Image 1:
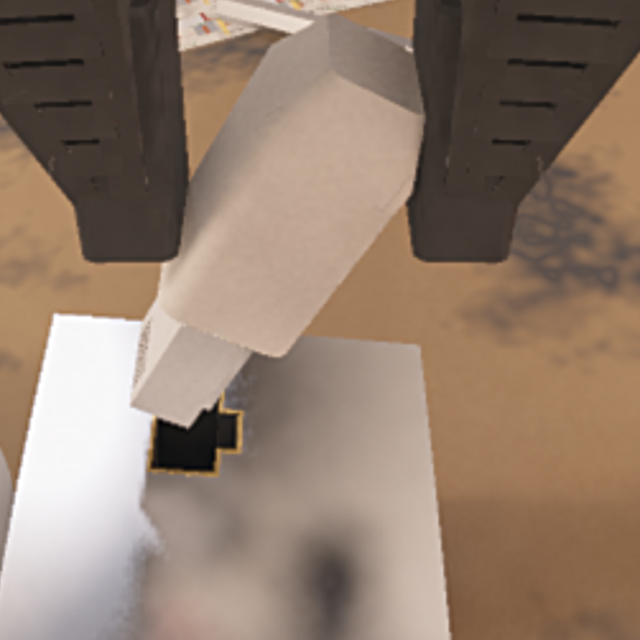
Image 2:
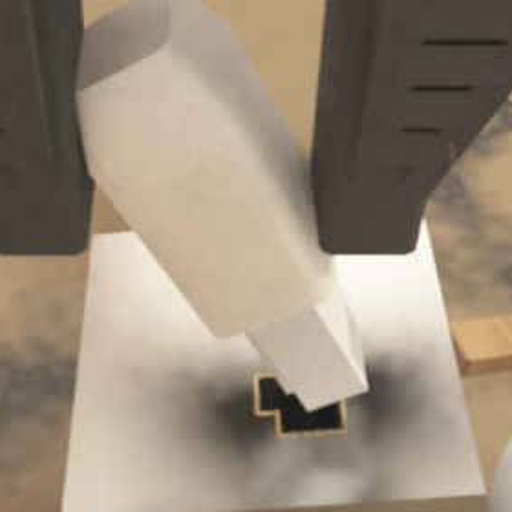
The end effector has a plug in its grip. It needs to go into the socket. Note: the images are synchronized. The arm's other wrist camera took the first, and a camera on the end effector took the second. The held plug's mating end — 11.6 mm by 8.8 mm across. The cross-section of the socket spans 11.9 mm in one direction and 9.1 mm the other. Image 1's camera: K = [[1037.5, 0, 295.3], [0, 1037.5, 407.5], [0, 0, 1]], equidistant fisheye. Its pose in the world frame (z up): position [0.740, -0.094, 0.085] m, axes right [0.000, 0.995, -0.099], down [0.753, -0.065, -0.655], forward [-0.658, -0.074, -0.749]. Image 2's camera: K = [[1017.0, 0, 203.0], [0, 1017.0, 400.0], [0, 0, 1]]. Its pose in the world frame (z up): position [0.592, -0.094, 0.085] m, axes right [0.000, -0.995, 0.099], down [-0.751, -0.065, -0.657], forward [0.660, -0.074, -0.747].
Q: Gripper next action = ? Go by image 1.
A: Tilt the plug's rear end 22 degrees left, pivoting on its leading end. Shift the plug 2.8 mm right and 1.7 mm closer to the camera. Then guide it straight in.
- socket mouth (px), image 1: (186, 428)
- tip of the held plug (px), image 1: (162, 376)
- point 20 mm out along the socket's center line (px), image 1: (195, 292)
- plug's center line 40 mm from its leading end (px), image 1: (360, 85)
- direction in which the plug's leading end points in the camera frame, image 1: [-0.48, 0.57, 0.66]
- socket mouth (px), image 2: (308, 390)
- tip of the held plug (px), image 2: (333, 361)
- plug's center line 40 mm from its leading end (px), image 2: (138, 61)
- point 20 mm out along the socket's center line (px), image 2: (299, 255)
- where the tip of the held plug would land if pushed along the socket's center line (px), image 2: (334, 399)
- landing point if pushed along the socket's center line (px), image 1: (161, 414)
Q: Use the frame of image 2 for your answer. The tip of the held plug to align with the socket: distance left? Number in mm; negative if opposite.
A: 2.9
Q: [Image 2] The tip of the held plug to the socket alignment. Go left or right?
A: left
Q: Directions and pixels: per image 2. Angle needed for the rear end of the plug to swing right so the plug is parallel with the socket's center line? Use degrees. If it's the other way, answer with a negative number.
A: 22
